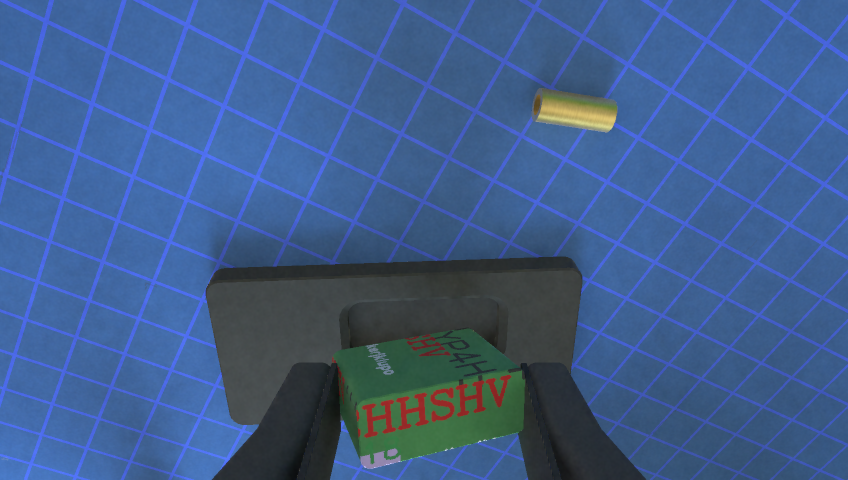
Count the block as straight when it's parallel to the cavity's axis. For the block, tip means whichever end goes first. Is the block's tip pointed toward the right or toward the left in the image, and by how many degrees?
Toward the left, 16°
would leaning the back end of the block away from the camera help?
yes
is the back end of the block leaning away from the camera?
no
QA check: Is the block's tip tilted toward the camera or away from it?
The tip is tilted 15° away from the camera.
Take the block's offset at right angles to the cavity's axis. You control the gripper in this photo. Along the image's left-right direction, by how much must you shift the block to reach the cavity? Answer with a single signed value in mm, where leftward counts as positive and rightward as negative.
-5.0 mm
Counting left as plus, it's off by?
5.0 mm
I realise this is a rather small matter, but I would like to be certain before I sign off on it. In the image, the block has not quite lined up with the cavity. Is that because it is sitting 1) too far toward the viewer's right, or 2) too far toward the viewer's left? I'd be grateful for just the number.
2
